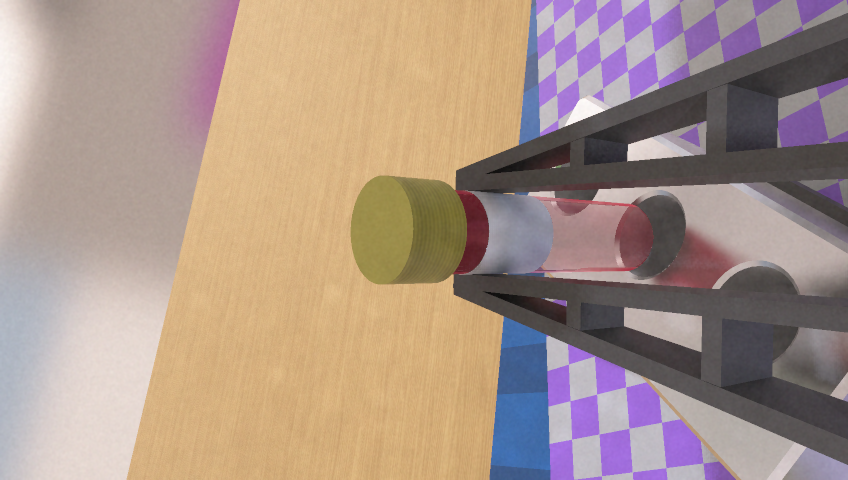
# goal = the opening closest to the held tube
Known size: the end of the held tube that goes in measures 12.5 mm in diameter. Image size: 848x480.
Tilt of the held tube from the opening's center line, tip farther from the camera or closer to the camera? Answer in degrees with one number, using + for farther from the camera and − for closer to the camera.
+13

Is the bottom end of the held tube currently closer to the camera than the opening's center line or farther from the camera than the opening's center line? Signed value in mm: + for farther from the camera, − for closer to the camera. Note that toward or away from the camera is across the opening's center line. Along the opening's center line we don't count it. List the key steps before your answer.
Tip at (626, 237), opening at (648, 234)
Gap along the axis ≈ 5.3 mm
Pushed straight in, it lands at (647, 244)
Its miss has a component of 2.7 px closer to the camera
Scale that way ≈ 3.8 px/mm
Offset = 2.7 / 3.8 = 0.7 mm
So: -0.7

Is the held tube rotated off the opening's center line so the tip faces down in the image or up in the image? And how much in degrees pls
up, 11°

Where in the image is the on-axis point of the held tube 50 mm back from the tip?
(412, 230)

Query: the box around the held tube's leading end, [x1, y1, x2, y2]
[602, 207, 653, 267]

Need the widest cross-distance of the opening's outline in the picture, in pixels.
86 px

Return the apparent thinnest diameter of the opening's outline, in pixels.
61 px

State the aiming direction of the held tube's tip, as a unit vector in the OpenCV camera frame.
[0.78, 0.02, 0.62]

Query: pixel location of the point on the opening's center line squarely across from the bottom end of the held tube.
(628, 227)

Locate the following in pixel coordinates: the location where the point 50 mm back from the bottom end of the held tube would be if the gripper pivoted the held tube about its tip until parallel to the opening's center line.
(392, 152)
